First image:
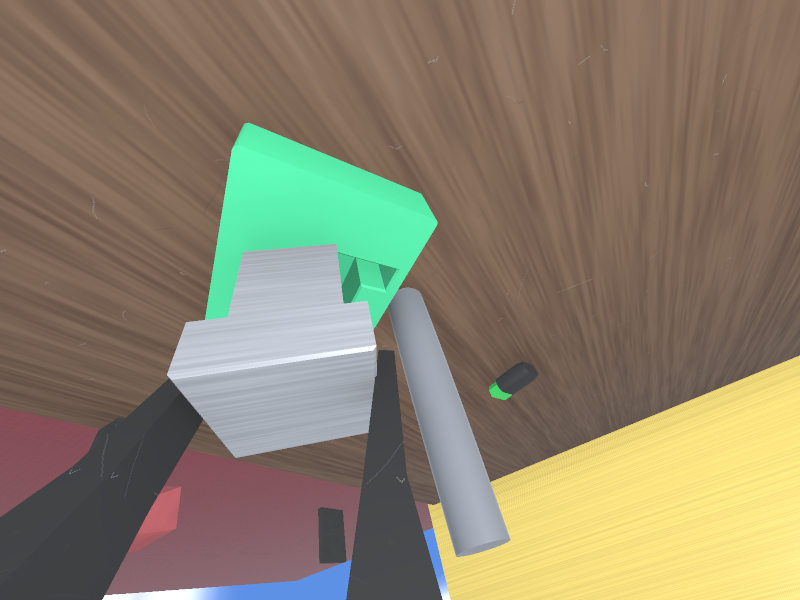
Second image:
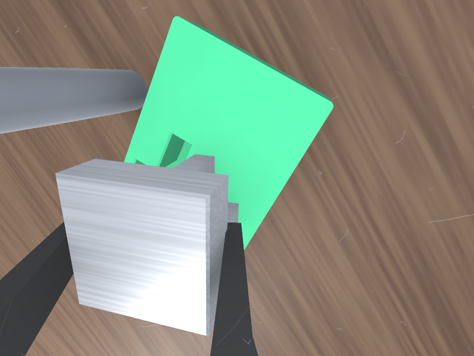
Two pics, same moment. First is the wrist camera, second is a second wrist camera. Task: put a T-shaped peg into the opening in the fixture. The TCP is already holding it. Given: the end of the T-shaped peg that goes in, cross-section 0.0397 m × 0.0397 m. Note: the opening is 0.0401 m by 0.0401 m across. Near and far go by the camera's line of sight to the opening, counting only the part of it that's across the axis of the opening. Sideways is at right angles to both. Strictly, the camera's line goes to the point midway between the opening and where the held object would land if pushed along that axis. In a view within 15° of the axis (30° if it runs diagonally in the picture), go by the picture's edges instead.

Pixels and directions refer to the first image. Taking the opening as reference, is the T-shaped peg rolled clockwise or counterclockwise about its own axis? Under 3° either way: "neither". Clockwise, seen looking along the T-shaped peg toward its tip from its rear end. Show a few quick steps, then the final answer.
Across its tip, its midline runs from (255,286) to (340,277)
Matched to the opening, that would run from (255,272) to (338,290)
So it's rolled about 25° counterclockwise
Final answer: Counterclockwise
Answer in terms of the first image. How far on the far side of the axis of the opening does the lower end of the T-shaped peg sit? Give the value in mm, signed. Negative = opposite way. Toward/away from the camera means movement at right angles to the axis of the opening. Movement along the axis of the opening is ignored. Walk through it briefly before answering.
The first image: tip at (299,281), opening at (346,290)
The second image: tip at (205,189), opening at (168,169)
Let g be the gap along the axis, d the offset away from the first image's camera, and s the offset to the right in the first image
s ≈ -22.8 mm
In the first image it looks -7.1 mm out along the axis: 0.66 g + 0.74 d + 0.08 s = -7.1
In the second image it looks -10.9 mm out along the axis: 0.55 g - 0.53 d + 0.65 s = -10.9
Solving: g = 0.1 mm, d = -7.3 mm
Final answer: -7.3
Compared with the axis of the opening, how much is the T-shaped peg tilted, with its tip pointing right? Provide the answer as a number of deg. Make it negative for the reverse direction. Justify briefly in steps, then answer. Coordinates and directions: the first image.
Tip at (299,281)
50 mm back along its center line: (297,367)
If it were straight, that would be at (297,367)
The difference has a component of 0.0 px right
At about 2.8 px/mm, that's 0.0 / 2.8 = 0.0 mm
Its rear end leans asin(0.0 / 50) = 0° that way
Final answer: 0
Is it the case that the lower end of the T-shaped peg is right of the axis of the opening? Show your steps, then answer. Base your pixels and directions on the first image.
Tip at (299,281), opening at (346,290)
Gap along the axis ≈ 0.2 mm
Pushed straight in, it lands at (299,281)
Its miss has a component of 46.8 px left
Scale that way ≈ 2.05 px/mm
Offset = 46.8 / 2.05 = 22.8 mm
Final answer: No
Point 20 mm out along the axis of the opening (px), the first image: (350,318)
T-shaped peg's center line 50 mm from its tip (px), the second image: (159,233)
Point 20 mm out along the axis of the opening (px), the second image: (149,181)
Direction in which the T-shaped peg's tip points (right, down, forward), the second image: [0.24, -0.32, 0.92]
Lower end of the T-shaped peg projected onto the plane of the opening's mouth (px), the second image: (205,189)
